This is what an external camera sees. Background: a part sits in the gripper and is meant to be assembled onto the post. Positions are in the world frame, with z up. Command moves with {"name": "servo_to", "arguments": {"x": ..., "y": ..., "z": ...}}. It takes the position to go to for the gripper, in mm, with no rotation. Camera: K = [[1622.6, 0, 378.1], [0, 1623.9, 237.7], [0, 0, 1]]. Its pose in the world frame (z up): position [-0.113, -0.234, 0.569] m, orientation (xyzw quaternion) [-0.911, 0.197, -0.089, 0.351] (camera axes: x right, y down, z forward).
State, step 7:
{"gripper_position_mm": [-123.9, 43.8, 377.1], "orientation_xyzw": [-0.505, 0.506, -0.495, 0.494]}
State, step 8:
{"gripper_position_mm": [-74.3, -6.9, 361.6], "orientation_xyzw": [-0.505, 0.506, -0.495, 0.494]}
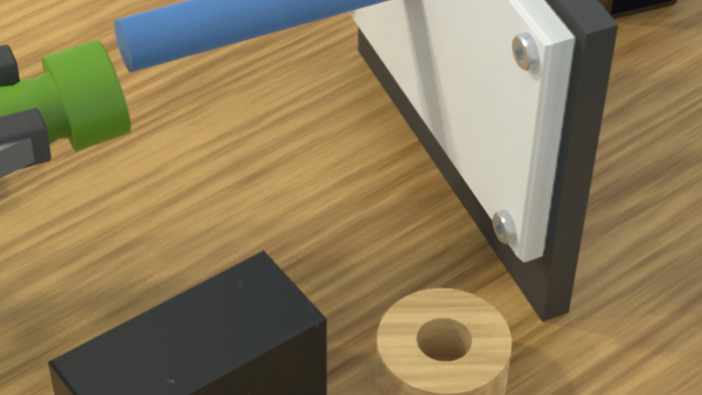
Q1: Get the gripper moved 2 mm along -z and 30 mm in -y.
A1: {"name": "servo_to", "arguments": {"x": -74.3, "y": -36.9, "z": 359.6}}
